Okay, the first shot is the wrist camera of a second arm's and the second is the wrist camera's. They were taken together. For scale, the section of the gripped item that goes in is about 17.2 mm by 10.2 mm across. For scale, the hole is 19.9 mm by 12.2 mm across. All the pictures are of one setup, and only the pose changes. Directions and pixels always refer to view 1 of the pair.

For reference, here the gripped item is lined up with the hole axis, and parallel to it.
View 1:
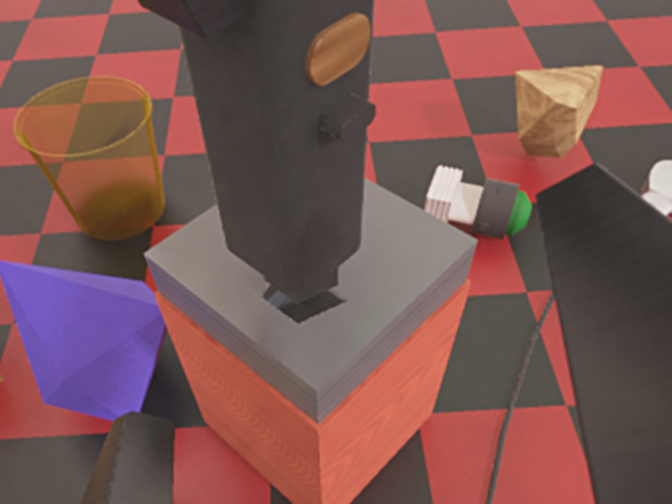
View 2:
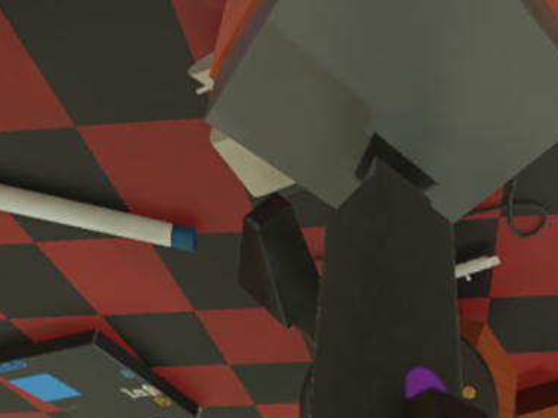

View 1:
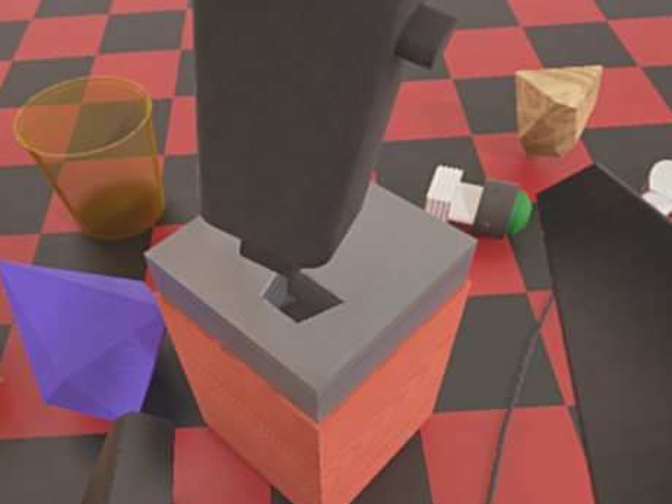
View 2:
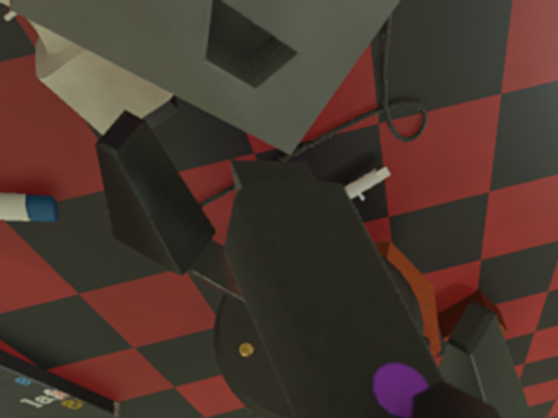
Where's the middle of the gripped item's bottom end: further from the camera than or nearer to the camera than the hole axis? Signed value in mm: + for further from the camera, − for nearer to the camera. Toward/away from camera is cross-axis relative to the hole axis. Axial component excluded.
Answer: -10.3
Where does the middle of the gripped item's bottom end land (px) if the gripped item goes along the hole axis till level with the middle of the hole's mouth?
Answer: (285, 329)
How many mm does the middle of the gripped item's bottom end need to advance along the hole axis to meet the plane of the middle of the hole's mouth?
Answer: 25.2 mm
